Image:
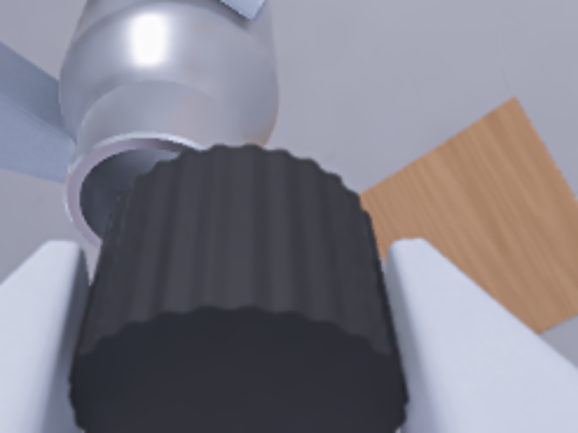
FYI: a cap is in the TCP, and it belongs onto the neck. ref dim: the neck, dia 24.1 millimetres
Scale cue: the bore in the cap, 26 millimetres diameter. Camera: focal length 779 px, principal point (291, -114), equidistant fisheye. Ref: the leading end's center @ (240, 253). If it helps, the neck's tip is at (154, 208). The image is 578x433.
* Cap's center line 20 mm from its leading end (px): (237, 391)
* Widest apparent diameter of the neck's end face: 177 px
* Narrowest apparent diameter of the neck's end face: 129 px
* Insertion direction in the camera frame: [-0.07, -0.30, 0.95]
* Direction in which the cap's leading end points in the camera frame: [-0.04, -0.25, 0.97]
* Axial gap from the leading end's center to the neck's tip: 15 mm
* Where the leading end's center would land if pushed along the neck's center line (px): (238, 171)
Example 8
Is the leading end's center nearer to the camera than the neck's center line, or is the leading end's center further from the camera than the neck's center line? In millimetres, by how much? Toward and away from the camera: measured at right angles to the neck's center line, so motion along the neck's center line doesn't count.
Nearer, 7 mm
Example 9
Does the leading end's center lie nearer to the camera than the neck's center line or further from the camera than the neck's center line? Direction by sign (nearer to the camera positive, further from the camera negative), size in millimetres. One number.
7
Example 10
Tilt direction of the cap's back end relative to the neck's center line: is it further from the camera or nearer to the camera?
Nearer
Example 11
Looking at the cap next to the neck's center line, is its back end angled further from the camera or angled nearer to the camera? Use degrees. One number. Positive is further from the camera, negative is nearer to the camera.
-3
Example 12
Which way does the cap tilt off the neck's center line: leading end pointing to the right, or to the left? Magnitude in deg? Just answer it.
Right, 2°
